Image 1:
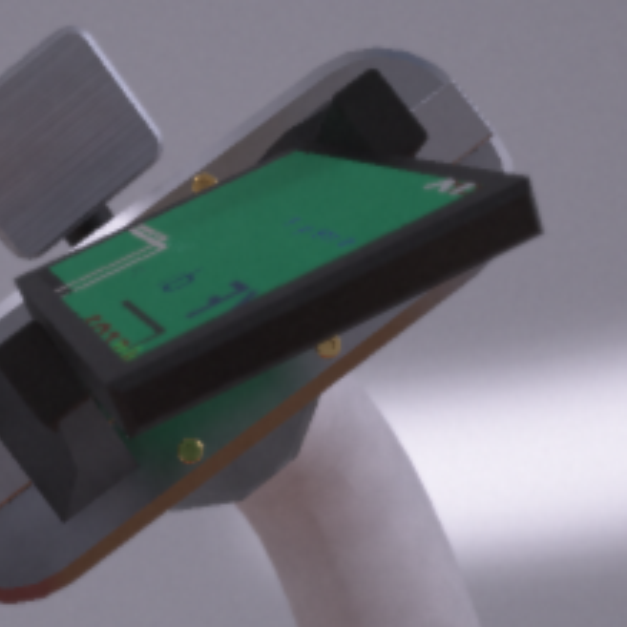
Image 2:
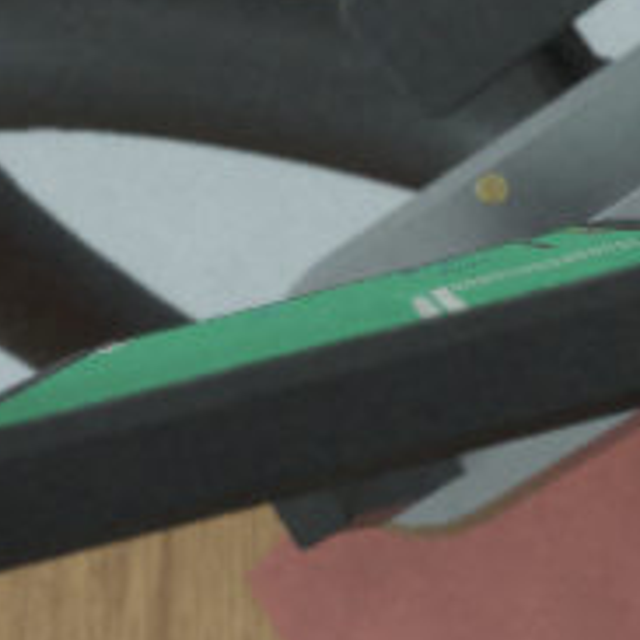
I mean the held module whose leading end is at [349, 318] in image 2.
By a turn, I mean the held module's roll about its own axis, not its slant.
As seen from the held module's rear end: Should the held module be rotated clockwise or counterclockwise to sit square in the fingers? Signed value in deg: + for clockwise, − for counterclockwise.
11

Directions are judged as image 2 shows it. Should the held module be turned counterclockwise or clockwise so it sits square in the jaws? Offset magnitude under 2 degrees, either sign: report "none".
Clockwise

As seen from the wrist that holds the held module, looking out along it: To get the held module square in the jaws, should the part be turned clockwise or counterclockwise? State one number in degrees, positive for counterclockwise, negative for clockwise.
-11

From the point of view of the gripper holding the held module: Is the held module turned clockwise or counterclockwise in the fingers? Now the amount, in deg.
11 degrees counterclockwise

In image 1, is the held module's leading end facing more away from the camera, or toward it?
Toward
